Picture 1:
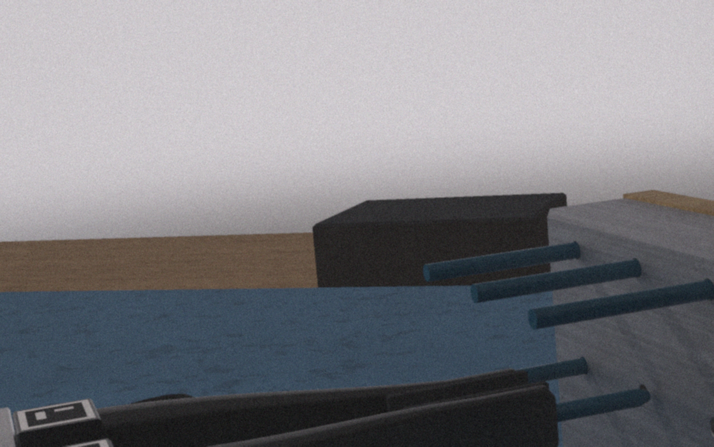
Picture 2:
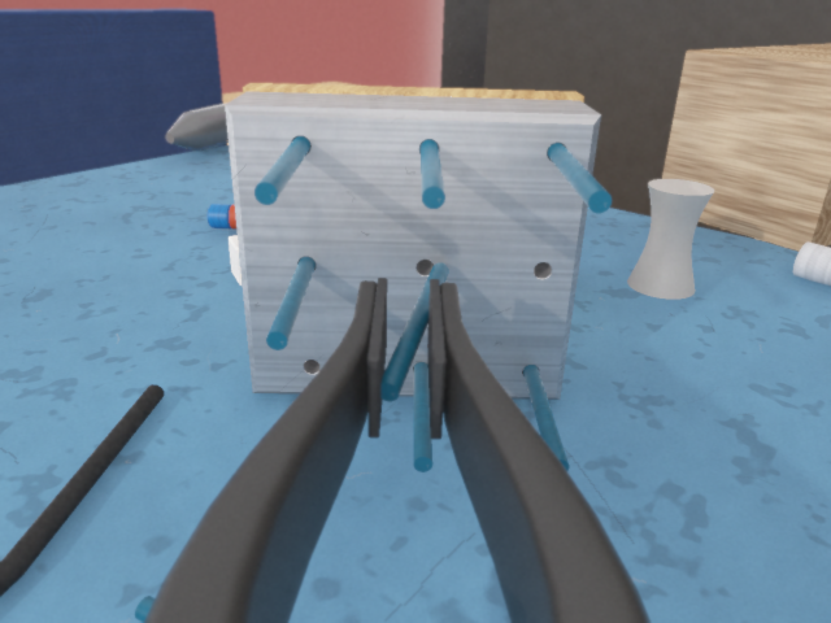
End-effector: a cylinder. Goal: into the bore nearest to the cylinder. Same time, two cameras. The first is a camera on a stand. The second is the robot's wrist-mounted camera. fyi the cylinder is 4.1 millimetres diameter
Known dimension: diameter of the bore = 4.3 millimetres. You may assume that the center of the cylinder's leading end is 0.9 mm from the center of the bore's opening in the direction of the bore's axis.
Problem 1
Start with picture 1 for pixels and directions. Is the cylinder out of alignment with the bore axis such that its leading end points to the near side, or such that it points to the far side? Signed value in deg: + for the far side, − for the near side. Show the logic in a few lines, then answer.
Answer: If it were straight, the cylinder would be seen about 62° from end-on
It's seen about 75° from end-on
Its rear end leans 75 - 62 = 13° to the far side, so its leading end points to the near side
=> -13
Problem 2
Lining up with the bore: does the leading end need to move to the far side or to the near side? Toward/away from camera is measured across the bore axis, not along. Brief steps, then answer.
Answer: Picture 1: leading end at (649, 395), bore at (643, 394)
Picture 2: leading end at (442, 266), bore at (425, 267)
Let g be the gap along the axis, d the offset away from picture 1's camera, and s the offset downward in picture 1
s ≈ 0.5 mm
In picture 1 it looks -1.2 mm out along the axis: 0.89 g + 0.46 d = -1.2
In picture 2 it looks 4.2 mm across the axis (right is positive): -0.96 d + 0.27 s = 4.2
Solving: g = 0.8 mm, d = -4.2 mm
=> far side
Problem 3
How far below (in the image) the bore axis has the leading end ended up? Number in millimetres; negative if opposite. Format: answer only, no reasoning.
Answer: 0.5
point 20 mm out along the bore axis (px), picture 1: (563, 409)
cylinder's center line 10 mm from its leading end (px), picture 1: (605, 403)
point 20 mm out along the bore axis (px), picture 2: (426, 302)
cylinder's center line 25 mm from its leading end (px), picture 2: (420, 316)
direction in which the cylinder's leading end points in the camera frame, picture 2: [0.22, -0.49, 0.85]
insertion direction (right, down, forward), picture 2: [0.00, -0.44, 0.90]
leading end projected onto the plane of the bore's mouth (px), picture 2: (442, 264)
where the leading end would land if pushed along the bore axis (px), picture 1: (652, 394)
